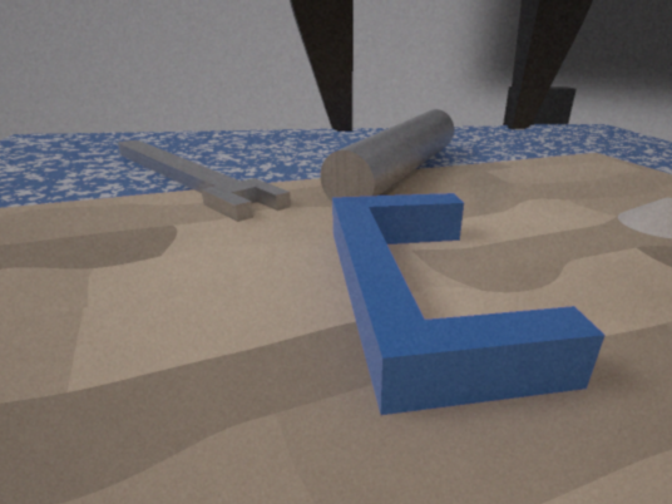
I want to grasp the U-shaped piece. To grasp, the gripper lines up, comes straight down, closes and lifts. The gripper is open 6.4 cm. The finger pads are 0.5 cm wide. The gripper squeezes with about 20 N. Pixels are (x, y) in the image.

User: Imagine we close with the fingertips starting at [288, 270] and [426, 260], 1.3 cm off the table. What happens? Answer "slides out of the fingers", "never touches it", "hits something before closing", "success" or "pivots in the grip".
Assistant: success
